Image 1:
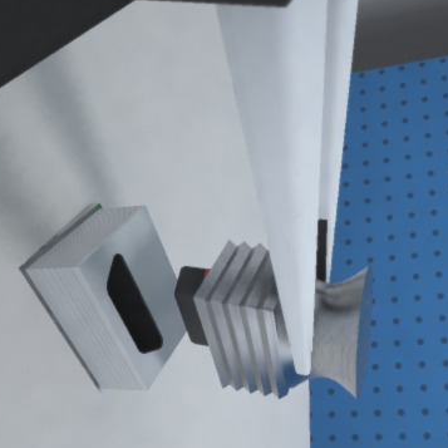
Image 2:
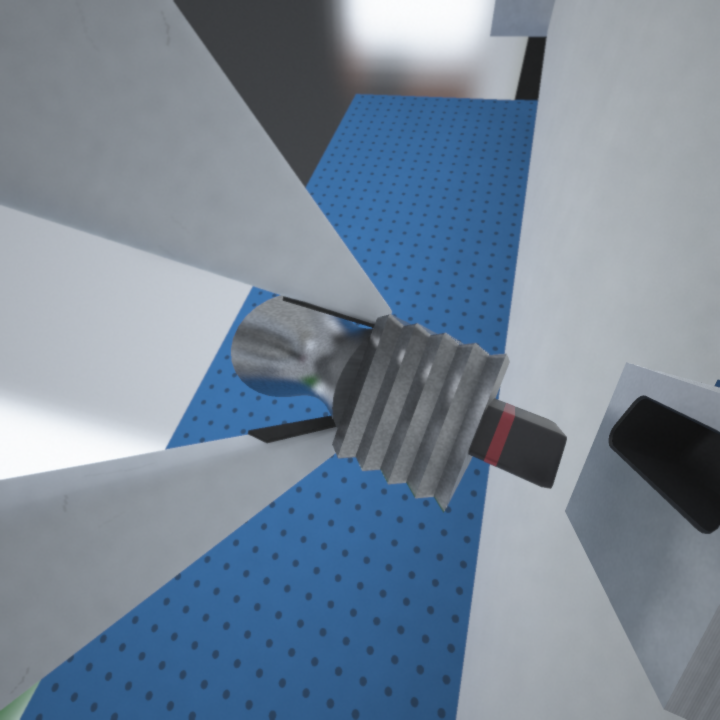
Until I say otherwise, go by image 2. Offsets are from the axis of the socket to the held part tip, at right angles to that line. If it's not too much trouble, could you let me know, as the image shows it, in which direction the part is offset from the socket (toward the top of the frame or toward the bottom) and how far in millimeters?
Toward the bottom of the frame, 6.9 mm

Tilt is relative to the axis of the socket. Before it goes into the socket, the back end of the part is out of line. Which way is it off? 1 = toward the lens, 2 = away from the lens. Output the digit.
2

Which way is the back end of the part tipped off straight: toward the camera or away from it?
The back end is tipped away from the camera.

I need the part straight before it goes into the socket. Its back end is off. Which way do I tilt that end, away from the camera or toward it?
Toward the camera.

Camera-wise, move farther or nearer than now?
Nearer

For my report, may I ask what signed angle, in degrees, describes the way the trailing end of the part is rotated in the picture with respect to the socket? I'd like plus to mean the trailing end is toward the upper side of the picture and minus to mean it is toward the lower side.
+4.2°

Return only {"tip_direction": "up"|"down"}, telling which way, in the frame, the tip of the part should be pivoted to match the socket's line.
{"tip_direction": "up"}

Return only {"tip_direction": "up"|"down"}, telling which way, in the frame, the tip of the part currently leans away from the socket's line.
{"tip_direction": "down"}
